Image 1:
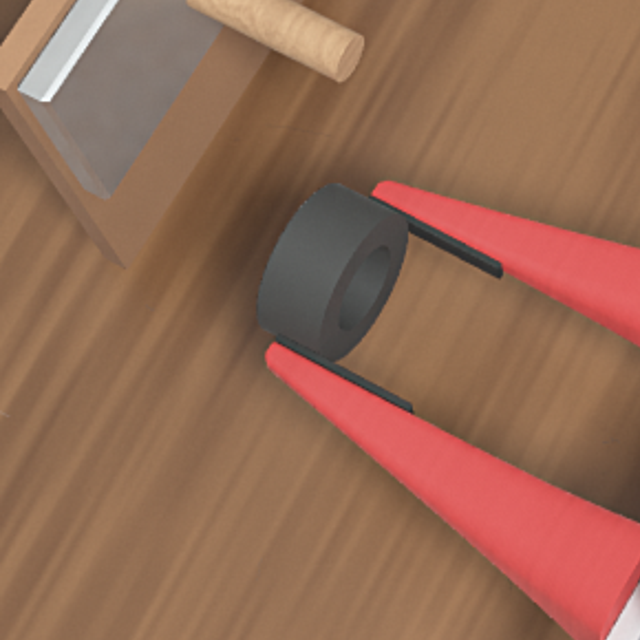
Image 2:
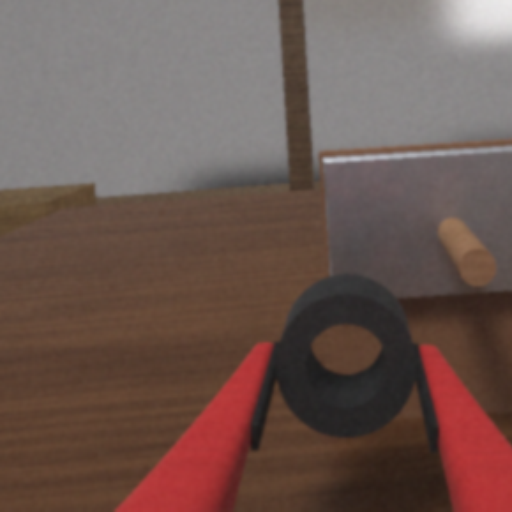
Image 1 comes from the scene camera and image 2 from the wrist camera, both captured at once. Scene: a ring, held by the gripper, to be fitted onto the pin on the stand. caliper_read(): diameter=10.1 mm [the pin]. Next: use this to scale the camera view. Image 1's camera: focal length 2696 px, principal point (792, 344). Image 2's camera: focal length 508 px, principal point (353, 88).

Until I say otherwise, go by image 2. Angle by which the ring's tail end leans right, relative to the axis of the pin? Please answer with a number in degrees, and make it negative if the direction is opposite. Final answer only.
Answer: +1
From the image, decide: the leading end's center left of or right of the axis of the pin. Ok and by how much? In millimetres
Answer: 38 mm left
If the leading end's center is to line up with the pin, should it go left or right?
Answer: Right
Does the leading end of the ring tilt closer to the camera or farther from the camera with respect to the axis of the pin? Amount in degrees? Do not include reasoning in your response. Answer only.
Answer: 2° farther
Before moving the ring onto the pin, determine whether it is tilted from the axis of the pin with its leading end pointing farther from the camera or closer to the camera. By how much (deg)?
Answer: 2° farther
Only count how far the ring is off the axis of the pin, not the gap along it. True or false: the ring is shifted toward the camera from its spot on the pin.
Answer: False
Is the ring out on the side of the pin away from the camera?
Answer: Yes
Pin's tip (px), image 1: (350, 58)
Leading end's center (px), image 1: (301, 256)
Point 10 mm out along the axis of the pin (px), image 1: (394, 81)
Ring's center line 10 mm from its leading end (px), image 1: (346, 279)
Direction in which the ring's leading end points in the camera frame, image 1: [-0.88, -0.44, 0.17]
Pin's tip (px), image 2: (477, 267)
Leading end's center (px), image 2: (346, 337)
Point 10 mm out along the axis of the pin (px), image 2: (487, 281)
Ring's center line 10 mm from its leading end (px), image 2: (346, 356)
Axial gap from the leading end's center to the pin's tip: 9 mm
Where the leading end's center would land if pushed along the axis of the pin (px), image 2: (346, 321)
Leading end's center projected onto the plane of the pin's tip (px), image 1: (262, 236)
